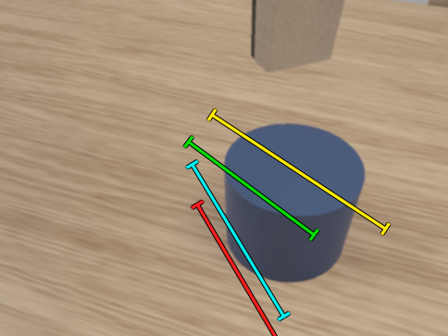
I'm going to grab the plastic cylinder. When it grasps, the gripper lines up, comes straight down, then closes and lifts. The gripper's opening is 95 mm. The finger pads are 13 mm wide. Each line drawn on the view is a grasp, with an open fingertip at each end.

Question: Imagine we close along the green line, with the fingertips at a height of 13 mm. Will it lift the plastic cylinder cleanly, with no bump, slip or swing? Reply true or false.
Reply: false
